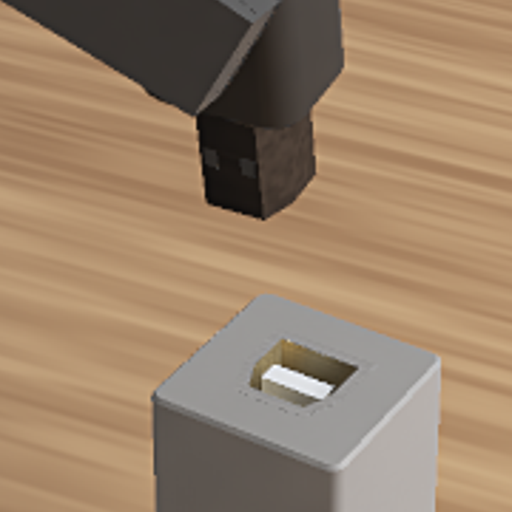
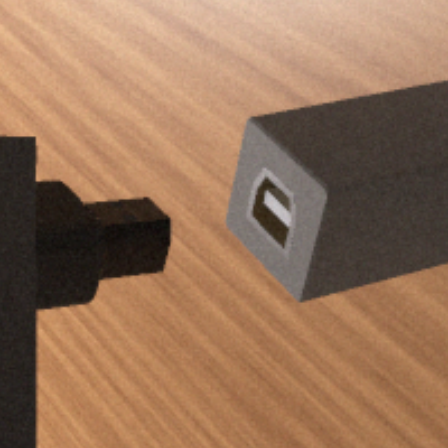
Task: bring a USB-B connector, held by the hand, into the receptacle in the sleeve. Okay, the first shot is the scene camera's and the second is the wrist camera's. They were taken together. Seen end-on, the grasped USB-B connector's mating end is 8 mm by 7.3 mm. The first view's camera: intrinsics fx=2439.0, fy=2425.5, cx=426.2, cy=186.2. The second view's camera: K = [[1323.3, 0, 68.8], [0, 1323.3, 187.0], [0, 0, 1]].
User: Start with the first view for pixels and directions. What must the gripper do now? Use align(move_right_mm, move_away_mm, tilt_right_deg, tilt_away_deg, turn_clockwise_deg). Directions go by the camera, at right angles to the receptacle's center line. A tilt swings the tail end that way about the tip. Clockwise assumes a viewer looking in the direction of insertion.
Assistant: align(3.7, 1.2, 4, 6, 4)
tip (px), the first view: (255, 189)
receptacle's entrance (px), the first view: (298, 375)
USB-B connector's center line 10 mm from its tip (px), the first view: (246, 97)
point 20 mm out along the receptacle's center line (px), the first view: (299, 192)
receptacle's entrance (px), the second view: (272, 209)
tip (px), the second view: (154, 231)
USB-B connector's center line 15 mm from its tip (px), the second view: (54, 242)
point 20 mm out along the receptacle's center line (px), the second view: (149, 237)
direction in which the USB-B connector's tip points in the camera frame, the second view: [0.86, -0.07, 0.50]
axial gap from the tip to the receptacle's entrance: 21.2 mm
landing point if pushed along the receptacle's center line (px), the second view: (287, 202)
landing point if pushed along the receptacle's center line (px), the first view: (257, 383)
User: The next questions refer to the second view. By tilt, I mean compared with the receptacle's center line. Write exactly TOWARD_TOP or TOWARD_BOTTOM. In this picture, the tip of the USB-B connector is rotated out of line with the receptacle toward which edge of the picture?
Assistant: TOWARD_BOTTOM
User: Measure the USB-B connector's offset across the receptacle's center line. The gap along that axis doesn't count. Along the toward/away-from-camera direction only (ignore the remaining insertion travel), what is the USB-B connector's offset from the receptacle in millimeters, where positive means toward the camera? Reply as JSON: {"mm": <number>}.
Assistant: {"mm": 3.9}
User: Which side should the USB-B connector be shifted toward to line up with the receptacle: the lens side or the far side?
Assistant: the far side
